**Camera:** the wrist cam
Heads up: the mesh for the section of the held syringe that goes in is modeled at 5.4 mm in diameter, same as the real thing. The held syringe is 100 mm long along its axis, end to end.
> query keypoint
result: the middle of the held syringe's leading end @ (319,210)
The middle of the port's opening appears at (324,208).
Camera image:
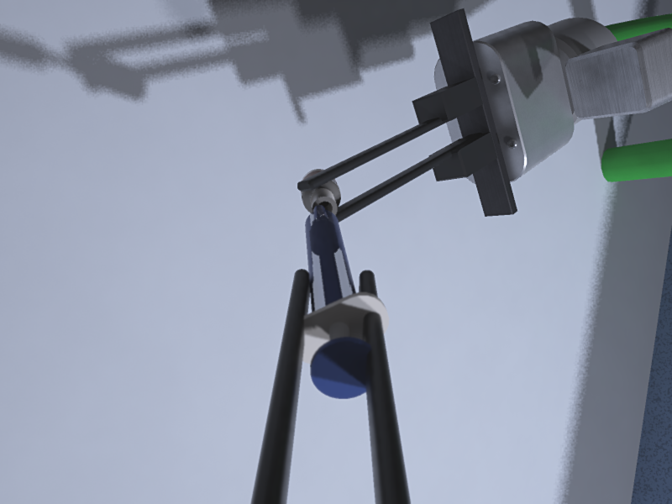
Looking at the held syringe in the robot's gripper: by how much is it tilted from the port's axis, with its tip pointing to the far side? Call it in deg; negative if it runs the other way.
-4
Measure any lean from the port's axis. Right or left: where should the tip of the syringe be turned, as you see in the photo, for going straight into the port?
left
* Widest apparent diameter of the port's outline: 16 px
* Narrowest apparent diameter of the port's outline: 15 px
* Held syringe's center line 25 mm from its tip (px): (323,234)
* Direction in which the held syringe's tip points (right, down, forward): [-0.08, -0.40, 0.91]
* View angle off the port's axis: 15°
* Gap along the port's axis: 2.3 mm
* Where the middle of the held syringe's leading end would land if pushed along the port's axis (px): (319,208)
